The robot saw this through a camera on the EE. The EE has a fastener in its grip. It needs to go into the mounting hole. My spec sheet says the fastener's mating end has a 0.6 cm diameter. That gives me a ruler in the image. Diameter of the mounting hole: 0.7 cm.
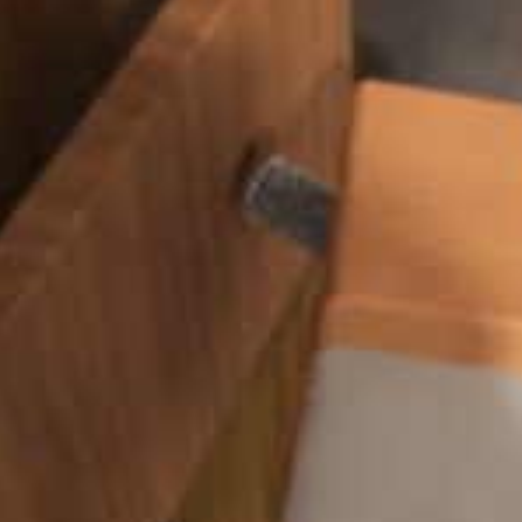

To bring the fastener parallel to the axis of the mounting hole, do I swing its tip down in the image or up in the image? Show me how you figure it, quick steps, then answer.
Tip at [259, 185]
10 mm back along its center line: [359, 244]
If it were straight, that would be at [367, 222]
The difference has a component of 22.5 px down in the image
At about 12.23 px/mm, that's 22.5 / 12.23 = 1.8 mm
Its back end leans asin(1.8 / 10) = 10° that way, so its tip points up in the image
=> down
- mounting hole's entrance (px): [250, 180]
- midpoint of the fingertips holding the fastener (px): [411, 249]
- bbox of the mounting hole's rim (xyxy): [231, 141, 269, 220]
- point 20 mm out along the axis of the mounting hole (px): [469, 257]
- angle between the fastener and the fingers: 69 degrees

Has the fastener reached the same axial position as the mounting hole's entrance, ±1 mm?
yes
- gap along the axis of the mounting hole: 0.7 mm
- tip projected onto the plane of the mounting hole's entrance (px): [252, 182]
